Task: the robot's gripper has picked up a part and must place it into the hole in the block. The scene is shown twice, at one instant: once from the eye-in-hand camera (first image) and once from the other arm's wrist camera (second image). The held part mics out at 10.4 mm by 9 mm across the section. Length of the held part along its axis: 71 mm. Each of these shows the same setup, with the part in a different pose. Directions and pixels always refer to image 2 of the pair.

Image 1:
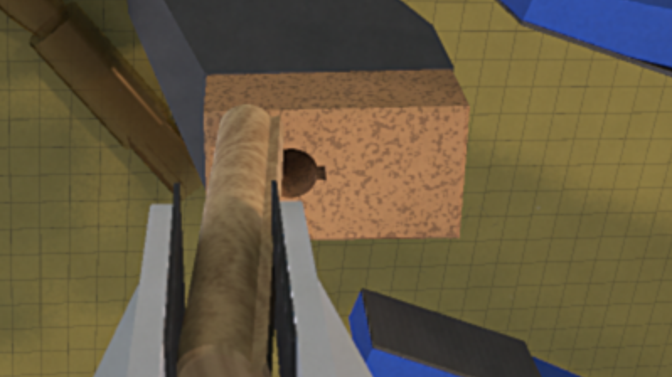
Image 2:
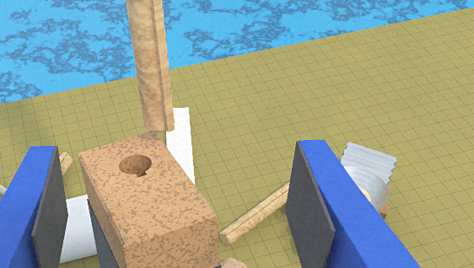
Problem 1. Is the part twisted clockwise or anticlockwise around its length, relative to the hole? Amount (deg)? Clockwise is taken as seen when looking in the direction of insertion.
15° anticlockwise
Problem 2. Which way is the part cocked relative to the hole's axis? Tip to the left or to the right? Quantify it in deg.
1° right
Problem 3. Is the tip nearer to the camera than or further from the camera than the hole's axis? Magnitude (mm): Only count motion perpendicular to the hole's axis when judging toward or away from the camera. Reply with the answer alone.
10 mm further
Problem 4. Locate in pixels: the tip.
(159, 125)
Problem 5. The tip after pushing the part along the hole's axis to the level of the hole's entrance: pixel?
(161, 141)
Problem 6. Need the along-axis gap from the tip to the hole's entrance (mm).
6

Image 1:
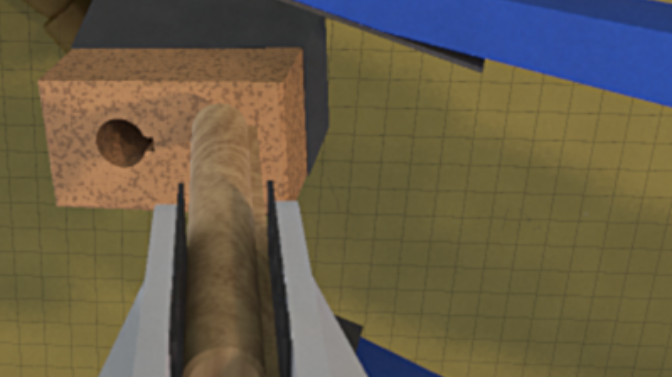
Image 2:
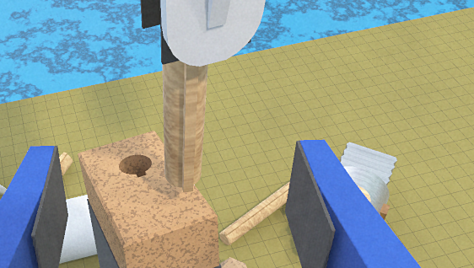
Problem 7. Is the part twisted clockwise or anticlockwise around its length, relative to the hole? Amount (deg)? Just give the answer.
11° clockwise
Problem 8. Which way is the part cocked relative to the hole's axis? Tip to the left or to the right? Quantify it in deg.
3° left
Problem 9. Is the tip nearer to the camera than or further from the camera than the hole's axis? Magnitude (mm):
18 mm nearer
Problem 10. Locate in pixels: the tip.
(182, 174)
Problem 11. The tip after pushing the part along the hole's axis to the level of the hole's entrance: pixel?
(184, 198)
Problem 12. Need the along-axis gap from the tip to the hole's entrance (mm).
8
